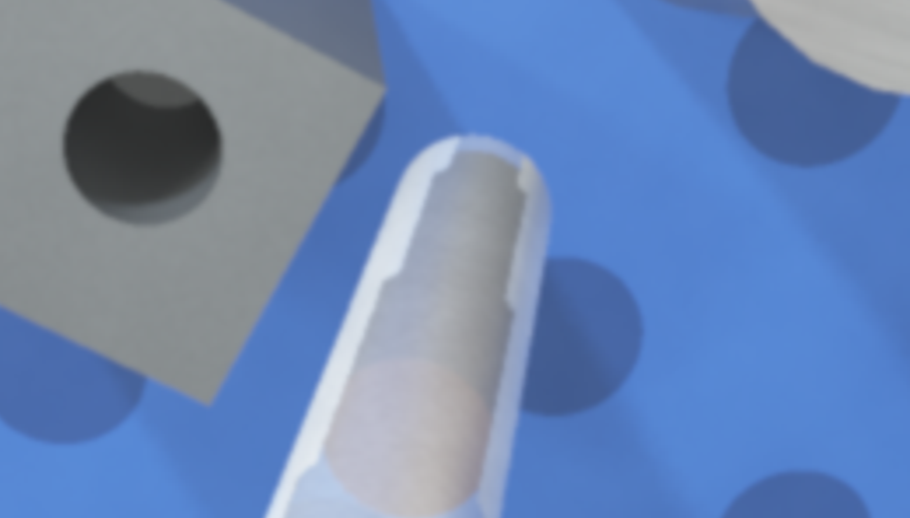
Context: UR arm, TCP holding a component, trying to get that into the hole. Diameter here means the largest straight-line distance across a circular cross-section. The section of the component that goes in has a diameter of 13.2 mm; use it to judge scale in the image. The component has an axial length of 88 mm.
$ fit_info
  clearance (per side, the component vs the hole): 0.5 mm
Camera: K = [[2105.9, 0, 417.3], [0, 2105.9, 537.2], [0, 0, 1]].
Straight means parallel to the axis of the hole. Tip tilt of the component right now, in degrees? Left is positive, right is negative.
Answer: -10°
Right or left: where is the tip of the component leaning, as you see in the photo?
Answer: right
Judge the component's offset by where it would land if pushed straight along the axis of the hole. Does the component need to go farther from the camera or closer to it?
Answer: Closer to the camera, by 2.0 mm.
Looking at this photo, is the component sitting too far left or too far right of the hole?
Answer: It's sitting too far right.
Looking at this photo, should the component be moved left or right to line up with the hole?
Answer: It should be moved left.
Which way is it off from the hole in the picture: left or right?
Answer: Right
